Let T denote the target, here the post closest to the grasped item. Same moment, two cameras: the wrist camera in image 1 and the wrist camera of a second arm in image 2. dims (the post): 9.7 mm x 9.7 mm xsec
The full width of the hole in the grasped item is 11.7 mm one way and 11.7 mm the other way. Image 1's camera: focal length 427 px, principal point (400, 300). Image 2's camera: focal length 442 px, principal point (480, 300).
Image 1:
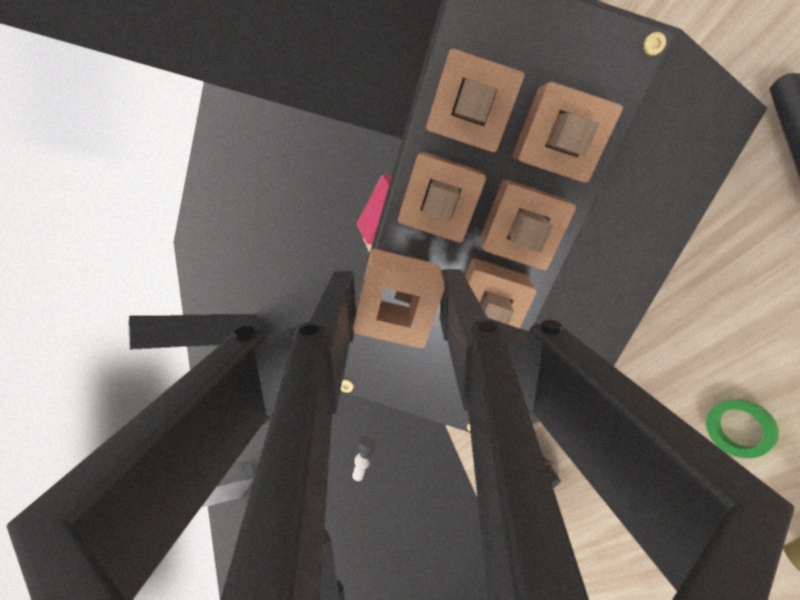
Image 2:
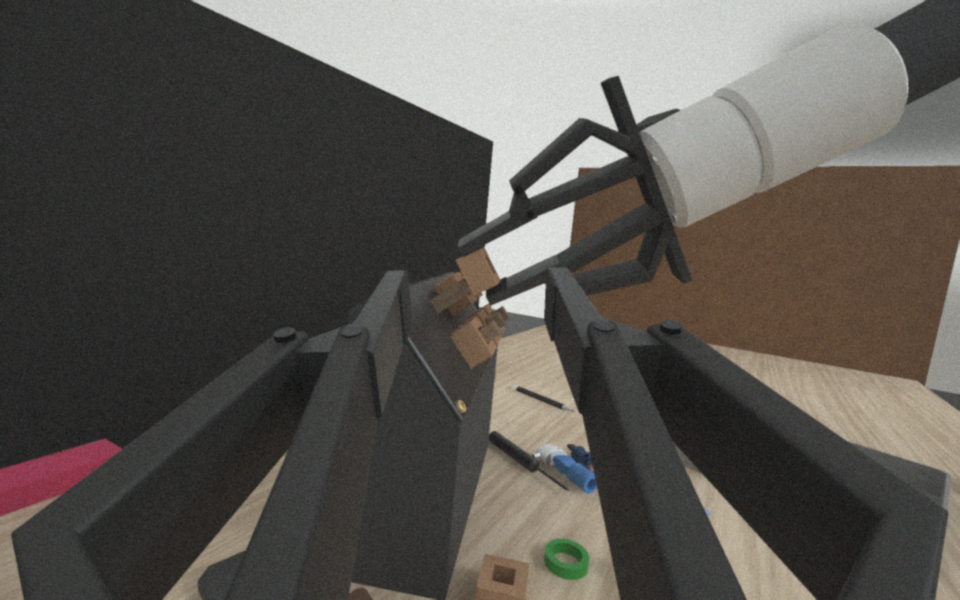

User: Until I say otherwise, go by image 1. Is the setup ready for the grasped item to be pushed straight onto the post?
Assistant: Not yet. Swing the grasped item's rear end 7 deg to the left, pivoting on its leading end. Turn it 2 deg clockwise, as seen from its rear end. Move the grasped item 4.7 mm to the right. Then slide it straight on.
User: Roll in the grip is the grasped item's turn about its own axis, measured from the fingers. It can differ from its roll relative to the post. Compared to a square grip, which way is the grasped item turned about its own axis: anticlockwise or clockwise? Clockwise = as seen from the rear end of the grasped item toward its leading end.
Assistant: clockwise
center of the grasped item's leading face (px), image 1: (397, 288)
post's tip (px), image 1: (410, 291)
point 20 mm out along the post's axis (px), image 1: (405, 313)
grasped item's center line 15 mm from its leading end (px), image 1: (397, 306)
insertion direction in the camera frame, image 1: [0.10, -0.37, 0.92]
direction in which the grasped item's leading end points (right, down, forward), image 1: [-0.01, -0.42, 0.91]
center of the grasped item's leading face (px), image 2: (467, 276)
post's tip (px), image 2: (468, 284)
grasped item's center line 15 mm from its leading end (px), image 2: (488, 265)
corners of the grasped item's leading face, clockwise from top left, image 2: (455, 259), (462, 257), (479, 290), (473, 296)
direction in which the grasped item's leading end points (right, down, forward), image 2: [-0.88, 0.43, 0.19]
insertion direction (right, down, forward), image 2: [-0.82, 0.54, 0.19]
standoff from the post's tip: 2.4 mm
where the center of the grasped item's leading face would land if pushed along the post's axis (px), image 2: (464, 278)
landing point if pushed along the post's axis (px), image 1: (398, 286)
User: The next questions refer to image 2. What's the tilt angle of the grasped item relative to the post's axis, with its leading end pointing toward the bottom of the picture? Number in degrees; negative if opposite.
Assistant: -7
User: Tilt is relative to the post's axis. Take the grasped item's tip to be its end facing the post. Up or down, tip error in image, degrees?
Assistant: Up 7°
